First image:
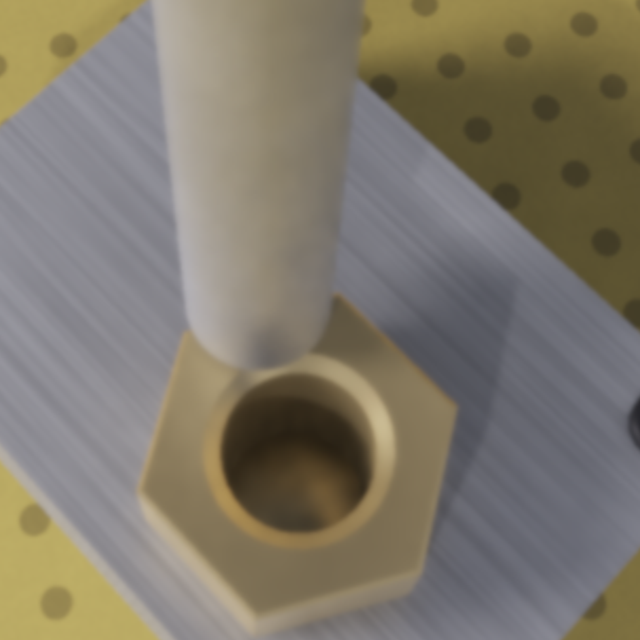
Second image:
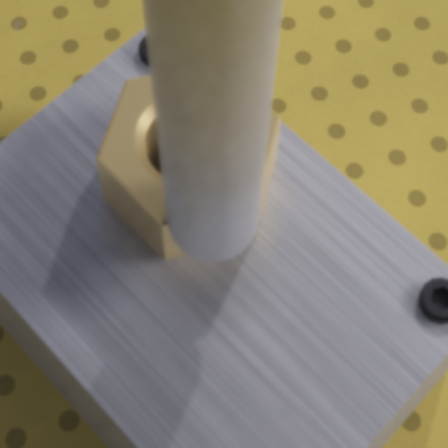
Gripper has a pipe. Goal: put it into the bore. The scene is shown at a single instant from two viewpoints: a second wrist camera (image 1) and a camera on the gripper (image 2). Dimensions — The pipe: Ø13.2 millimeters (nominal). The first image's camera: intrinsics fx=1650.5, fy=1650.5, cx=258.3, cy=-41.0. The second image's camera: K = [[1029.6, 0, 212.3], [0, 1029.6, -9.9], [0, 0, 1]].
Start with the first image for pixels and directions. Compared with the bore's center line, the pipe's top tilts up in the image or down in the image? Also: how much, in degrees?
Up, 4.0 degrees
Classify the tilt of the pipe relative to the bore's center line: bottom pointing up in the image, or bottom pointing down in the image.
Down
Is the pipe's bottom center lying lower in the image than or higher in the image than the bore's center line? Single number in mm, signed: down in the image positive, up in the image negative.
-13.1
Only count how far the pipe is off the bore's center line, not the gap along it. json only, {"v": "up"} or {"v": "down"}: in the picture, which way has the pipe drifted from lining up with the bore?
{"v": "up"}
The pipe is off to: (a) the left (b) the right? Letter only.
a
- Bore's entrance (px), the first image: (298,448)
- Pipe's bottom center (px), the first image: (258,299)
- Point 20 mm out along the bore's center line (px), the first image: (304,395)
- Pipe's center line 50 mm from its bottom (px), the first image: (258,29)
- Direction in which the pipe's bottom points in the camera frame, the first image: [0.00, 0.53, 0.85]
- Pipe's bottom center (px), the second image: (212,216)
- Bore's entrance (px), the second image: (189,137)
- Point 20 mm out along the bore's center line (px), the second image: (187,68)
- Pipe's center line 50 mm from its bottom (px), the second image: (212,51)
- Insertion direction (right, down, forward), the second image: [0.00, 0.58, 0.81]
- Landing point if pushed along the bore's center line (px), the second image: (212,218)
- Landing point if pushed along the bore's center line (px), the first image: (258,301)
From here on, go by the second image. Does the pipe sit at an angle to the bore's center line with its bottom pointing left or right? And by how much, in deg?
Right, 0.2 degrees
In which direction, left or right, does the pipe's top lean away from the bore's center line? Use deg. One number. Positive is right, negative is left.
-0.2
